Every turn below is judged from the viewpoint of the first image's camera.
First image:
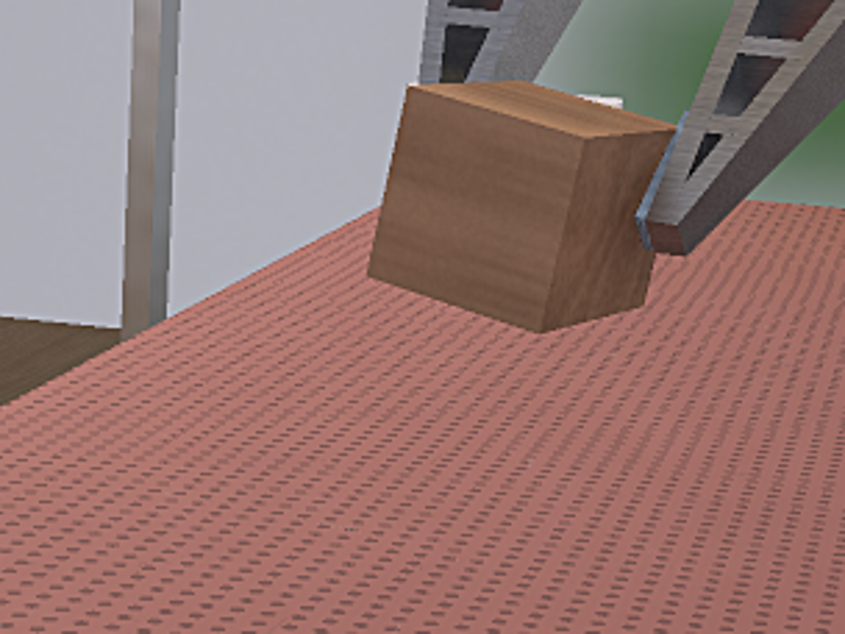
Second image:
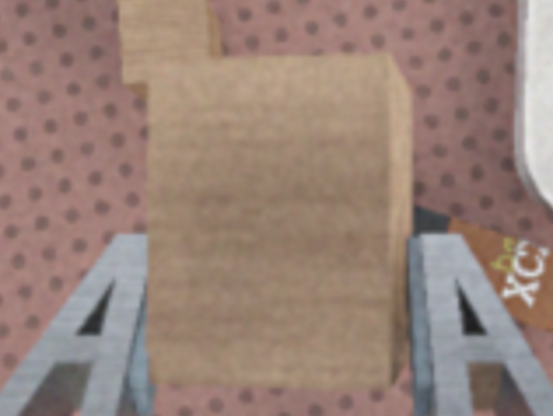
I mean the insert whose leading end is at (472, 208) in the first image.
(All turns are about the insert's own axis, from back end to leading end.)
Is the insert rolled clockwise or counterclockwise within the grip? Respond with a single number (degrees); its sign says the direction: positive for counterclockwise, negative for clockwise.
-9
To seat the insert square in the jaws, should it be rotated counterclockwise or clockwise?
counterclockwise
